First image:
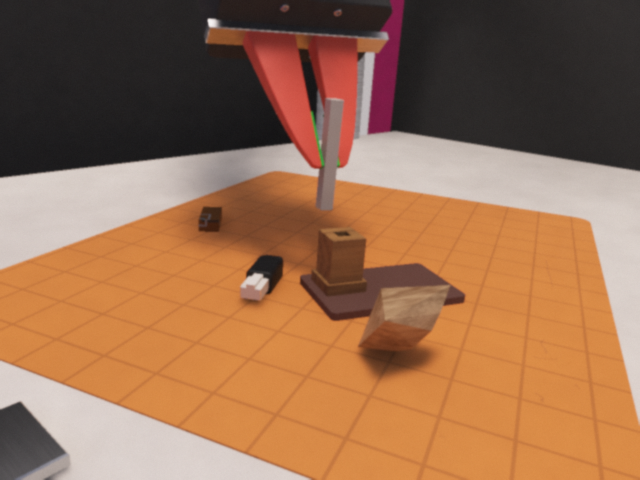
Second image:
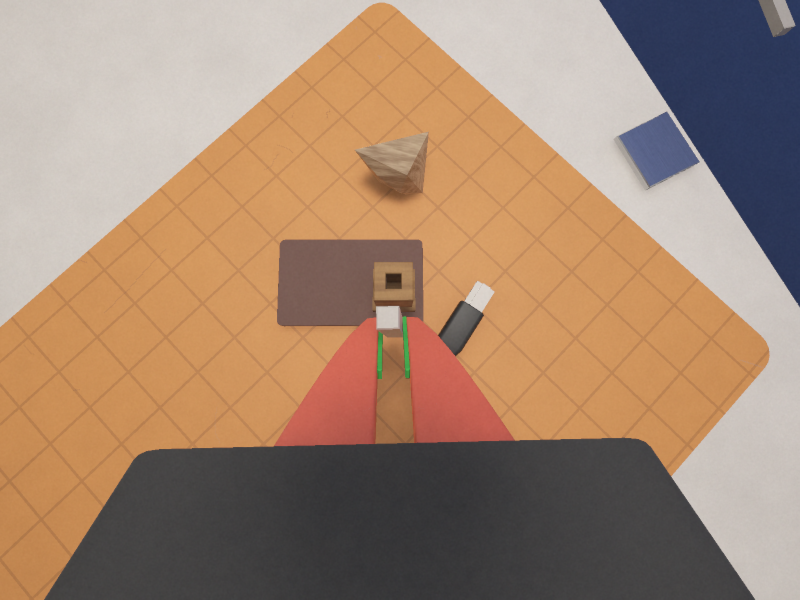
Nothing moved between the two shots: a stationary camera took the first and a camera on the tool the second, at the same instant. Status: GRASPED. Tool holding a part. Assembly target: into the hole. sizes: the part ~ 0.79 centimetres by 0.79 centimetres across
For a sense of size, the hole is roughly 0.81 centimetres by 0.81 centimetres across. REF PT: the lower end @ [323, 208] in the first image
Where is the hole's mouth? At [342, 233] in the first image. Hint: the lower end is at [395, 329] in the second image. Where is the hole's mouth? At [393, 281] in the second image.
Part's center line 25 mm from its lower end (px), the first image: [327, 167]
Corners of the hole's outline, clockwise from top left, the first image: [332, 231], [345, 230], [351, 235], [338, 236]
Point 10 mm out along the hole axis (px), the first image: [343, 216]
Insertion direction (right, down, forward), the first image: [-0.06, 0.94, 0.33]
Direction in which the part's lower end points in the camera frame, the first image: [-0.09, 0.95, 0.30]
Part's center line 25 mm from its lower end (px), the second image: [393, 325]
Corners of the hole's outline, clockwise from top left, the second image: [385, 273], [401, 273], [401, 288], [385, 288]
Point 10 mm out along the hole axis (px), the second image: [393, 277]
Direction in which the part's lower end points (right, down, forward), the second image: [0.03, 0.13, 0.99]
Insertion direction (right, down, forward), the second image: [-0.01, 0.15, 0.99]
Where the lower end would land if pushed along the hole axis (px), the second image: [395, 330]
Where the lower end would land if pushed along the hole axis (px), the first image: [323, 220]

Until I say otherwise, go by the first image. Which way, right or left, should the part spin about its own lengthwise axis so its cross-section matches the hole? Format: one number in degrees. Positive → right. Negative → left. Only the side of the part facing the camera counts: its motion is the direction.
-1.0

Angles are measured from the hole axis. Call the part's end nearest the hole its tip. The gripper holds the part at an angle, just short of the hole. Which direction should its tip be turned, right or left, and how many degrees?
Right, 1.6 degrees

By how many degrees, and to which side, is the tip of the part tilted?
1.6° to the left

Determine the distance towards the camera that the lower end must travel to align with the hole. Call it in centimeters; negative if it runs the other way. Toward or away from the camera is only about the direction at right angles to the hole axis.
2.3

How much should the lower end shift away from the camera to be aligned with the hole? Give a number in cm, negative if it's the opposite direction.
-2.3

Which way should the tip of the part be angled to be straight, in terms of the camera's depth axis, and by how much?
Away from the camera, 1.7°

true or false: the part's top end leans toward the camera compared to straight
false
